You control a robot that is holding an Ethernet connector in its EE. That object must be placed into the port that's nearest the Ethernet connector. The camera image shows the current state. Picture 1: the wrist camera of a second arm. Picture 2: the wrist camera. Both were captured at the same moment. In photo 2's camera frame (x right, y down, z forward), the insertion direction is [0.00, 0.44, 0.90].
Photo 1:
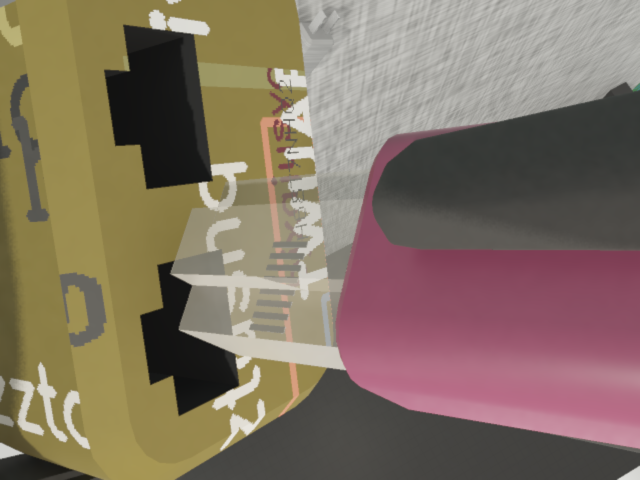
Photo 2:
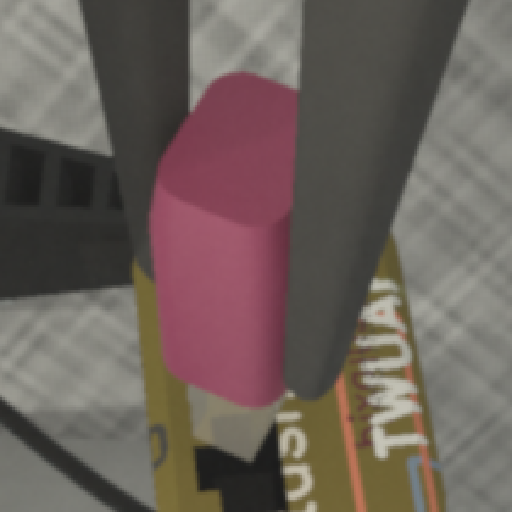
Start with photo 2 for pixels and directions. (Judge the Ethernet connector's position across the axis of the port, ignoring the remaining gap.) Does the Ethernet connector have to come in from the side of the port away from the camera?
Yes

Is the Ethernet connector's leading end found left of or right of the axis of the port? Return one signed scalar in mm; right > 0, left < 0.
-1

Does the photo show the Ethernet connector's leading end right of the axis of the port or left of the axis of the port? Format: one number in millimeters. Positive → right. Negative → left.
-1

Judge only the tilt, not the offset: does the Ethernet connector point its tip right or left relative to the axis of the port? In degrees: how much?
1 deg right

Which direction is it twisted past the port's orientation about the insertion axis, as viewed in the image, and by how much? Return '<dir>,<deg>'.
clockwise,33

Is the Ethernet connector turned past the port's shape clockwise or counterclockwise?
clockwise

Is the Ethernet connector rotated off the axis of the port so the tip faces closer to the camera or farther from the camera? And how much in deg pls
1 deg farther

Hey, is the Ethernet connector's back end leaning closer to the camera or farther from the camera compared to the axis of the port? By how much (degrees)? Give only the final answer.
1 deg closer
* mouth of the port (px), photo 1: (201, 329)
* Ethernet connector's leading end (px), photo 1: (230, 269)
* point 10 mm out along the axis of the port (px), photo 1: (298, 338)
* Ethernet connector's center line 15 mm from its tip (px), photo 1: (402, 273)
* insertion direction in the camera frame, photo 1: [-0.81, 0.02, 0.59]
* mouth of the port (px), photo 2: (249, 464)
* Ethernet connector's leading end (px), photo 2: (246, 405)
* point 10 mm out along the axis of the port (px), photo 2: (251, 419)
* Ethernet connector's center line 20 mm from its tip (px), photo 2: (247, 303)
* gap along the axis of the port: 4 mm
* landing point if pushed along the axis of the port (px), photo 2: (246, 422)
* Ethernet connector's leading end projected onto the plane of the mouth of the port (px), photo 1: (195, 269)

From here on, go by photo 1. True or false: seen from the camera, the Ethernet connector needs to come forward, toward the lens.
False

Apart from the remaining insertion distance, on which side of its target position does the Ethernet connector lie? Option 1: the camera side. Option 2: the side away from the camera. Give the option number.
1
